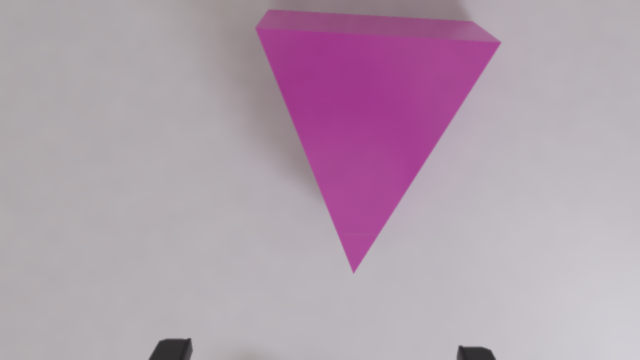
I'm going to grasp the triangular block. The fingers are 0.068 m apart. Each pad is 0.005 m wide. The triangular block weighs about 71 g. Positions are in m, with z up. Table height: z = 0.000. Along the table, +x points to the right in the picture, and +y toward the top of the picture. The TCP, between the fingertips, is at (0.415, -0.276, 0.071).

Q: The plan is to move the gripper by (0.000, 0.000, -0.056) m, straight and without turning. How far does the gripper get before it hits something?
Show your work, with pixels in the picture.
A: Path of the gripper's tip: (324, 347) to (326, 227)
Height above the table: 0.071 m to 0.015 m
Nothing is in the way.
Answer: All the way

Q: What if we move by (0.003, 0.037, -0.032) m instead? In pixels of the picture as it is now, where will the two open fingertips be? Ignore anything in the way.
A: (215, 160) and (458, 165)
